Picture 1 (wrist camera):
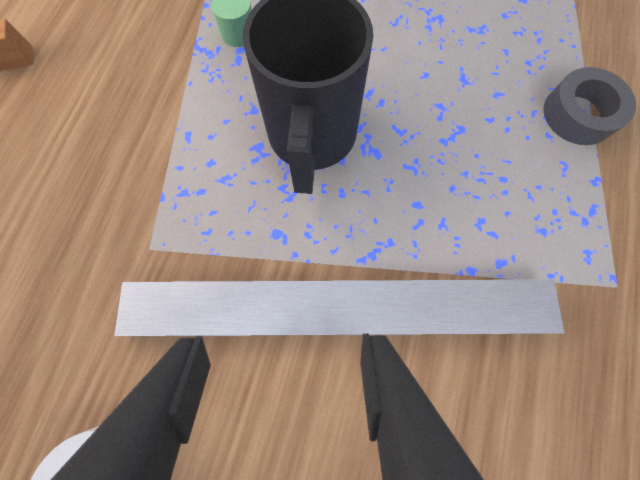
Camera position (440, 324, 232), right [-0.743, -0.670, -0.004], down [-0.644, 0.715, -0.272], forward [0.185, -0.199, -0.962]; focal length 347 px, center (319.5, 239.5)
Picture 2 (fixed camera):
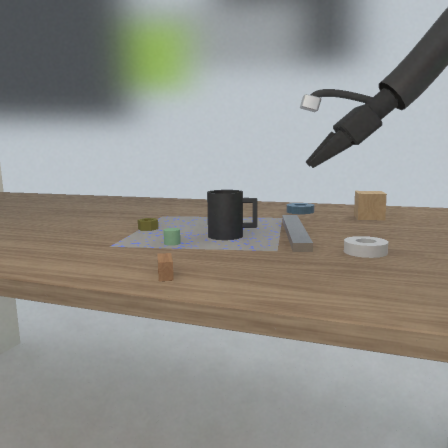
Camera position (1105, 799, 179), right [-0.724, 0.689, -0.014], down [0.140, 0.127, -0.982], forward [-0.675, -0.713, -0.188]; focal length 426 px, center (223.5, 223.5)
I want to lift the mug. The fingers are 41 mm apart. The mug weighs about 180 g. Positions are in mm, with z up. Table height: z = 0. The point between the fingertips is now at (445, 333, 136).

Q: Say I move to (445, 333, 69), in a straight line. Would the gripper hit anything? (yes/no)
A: no
